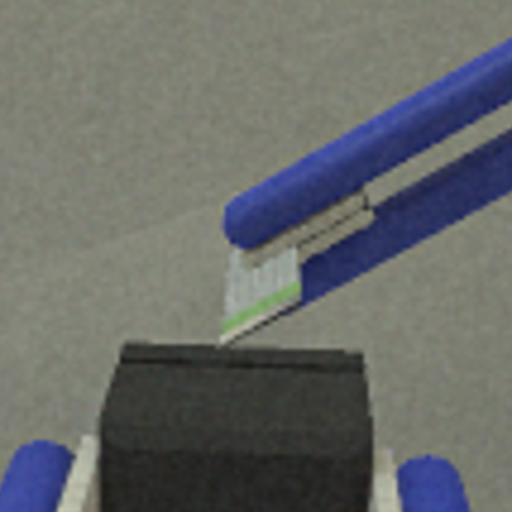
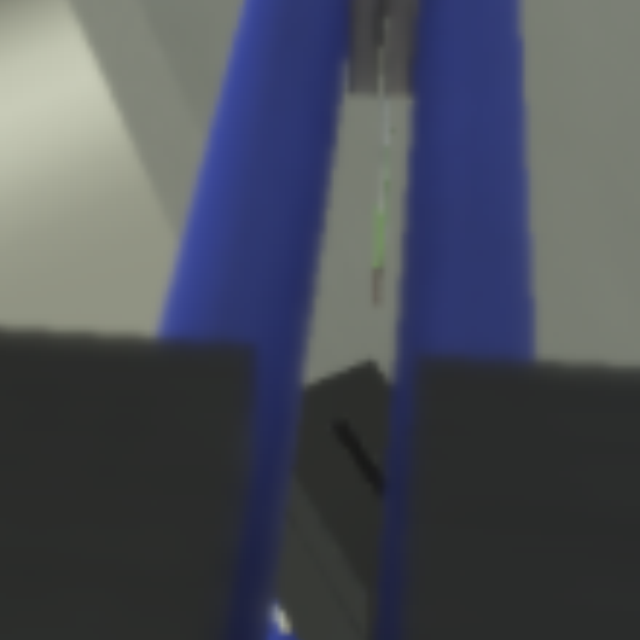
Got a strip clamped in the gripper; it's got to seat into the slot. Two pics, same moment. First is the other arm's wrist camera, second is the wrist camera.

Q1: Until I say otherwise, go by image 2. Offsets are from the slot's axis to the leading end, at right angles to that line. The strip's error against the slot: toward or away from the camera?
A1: Toward
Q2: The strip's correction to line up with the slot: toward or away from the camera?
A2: Away
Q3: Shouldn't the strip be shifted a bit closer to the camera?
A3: No
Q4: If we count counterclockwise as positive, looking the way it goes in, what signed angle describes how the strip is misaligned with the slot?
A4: -32°
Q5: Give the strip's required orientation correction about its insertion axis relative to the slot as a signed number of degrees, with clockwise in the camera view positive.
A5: -32°
